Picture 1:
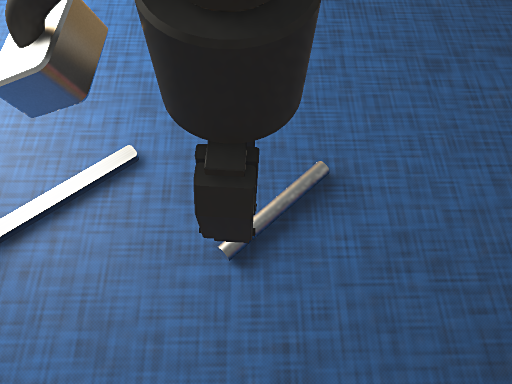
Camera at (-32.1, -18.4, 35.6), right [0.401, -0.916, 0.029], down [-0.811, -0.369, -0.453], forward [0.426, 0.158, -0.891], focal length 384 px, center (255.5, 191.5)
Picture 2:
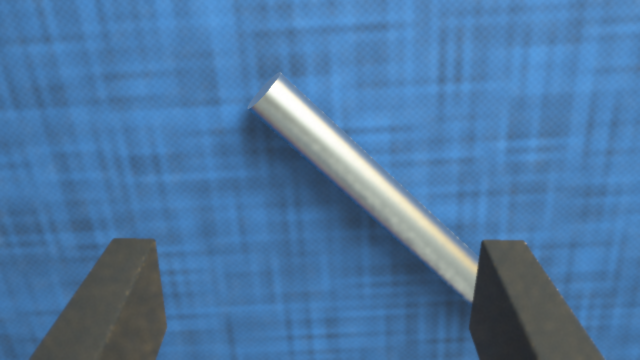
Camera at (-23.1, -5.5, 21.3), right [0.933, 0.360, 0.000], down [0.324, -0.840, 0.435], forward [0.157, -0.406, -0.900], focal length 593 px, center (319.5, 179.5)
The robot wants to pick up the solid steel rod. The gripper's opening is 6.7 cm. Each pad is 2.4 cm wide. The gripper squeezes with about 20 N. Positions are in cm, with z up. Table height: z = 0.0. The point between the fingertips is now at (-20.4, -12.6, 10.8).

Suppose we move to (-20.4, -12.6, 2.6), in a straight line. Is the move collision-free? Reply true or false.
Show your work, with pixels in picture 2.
Path of the gripper's tip: (318, 286) to (318, 142)
Height above the table: 10.8 cm to 2.6 cm
Nothing is in the way.
Answer: true
